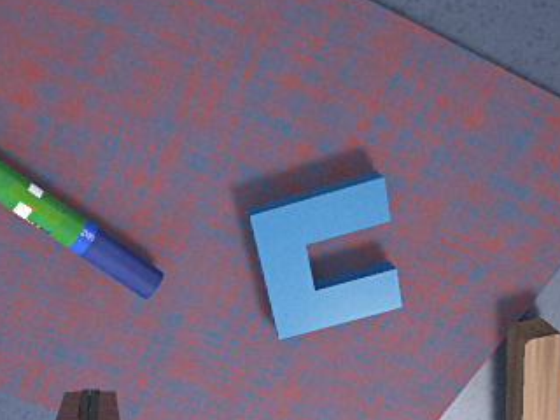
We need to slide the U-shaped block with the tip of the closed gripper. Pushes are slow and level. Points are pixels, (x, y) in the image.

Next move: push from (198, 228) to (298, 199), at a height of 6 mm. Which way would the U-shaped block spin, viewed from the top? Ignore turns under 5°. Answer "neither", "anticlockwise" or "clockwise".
clockwise
